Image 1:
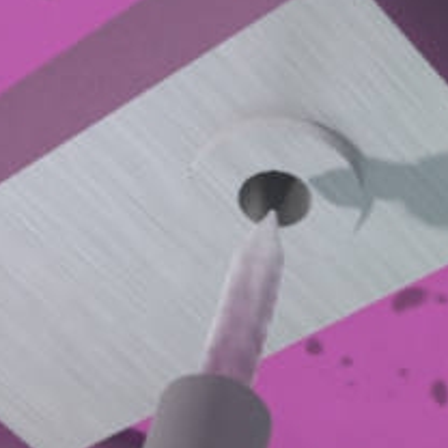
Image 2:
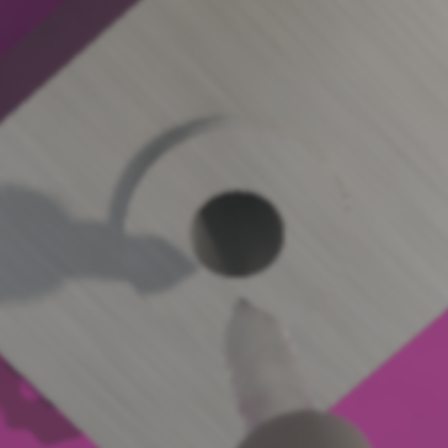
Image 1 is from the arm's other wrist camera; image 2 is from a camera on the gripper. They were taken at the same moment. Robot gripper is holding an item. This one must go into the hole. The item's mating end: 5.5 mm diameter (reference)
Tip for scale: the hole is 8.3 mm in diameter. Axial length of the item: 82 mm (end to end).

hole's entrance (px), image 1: (274, 199)
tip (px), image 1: (272, 213)
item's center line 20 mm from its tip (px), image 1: (237, 339)
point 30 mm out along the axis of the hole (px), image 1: (259, 392)
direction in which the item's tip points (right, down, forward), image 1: [0.27, -0.58, 0.77]
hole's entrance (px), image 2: (237, 234)
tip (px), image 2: (240, 301)
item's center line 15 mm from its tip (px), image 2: (267, 381)
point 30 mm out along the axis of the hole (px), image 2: (242, 396)
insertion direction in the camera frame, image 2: [-0.09, -0.25, 0.97]
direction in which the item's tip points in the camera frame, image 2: [-0.21, -0.24, 0.95]
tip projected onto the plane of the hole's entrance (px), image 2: (239, 269)
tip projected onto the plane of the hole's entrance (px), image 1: (275, 176)
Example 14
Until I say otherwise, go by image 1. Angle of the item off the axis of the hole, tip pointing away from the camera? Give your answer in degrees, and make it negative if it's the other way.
-0.2
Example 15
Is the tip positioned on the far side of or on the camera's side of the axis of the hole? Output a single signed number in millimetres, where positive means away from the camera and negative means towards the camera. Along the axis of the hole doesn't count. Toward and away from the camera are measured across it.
-3.3
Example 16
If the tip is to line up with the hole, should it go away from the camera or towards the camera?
away
